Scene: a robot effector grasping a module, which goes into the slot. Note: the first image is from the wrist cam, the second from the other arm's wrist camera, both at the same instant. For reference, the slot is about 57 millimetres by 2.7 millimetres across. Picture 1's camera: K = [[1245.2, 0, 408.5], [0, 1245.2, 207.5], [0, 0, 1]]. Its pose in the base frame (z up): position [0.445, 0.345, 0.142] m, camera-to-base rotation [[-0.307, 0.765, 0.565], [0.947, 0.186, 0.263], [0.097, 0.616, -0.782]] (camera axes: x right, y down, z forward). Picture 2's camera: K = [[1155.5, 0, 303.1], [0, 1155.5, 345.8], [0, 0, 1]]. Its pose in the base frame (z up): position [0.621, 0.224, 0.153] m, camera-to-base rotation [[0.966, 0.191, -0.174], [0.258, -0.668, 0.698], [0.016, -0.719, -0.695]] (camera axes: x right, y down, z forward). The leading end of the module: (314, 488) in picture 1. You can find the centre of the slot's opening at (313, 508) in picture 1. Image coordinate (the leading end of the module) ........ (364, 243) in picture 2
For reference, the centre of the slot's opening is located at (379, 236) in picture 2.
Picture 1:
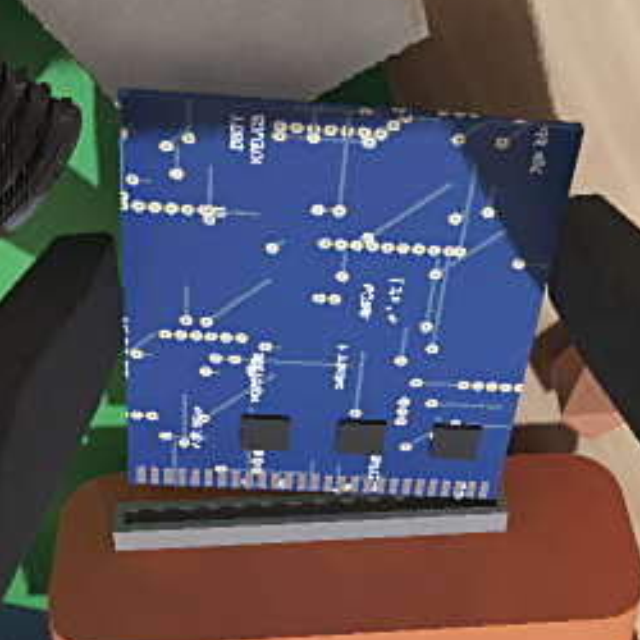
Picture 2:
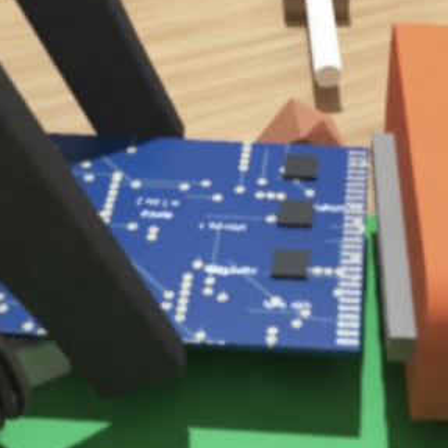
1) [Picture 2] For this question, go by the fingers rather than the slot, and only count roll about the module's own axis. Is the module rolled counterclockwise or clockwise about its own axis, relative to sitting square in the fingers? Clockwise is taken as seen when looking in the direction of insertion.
clockwise
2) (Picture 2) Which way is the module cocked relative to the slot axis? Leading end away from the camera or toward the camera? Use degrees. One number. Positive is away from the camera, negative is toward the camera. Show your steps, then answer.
If it were straight, the module would be seen about 86° from end-on
It's seen about 90° from end-on
Its rear end leans 90 - 86 = 4° away from the camera, so its leading end points toward the camera
Final answer: -4
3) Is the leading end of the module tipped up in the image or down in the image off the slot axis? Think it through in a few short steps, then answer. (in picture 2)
Leading end at (364, 243)
30 mm back along its center line: (204, 235)
If it were straight, that would be at (203, 241)
The difference has a component of 6.6 px up in the image
At about 5.39 px/mm, that's 6.6 / 5.39 = 1.2 mm
Its rear end leans asin(1.2 / 30) = 2° that way, so its leading end points down in the image
Final answer: down
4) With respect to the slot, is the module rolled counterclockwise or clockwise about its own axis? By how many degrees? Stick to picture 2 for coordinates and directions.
clockwise, 3 degrees
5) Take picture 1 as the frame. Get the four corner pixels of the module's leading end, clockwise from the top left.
(135, 476), (488, 491), (489, 499), (134, 484)
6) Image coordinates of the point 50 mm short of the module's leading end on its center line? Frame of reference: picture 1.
(342, 234)
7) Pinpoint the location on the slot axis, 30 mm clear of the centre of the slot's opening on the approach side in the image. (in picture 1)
(312, 369)
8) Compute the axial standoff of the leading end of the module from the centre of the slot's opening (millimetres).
2.5 mm
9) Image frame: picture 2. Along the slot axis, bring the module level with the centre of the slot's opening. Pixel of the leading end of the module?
(378, 243)
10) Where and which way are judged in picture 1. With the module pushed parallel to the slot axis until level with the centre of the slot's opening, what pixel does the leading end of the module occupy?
(314, 498)
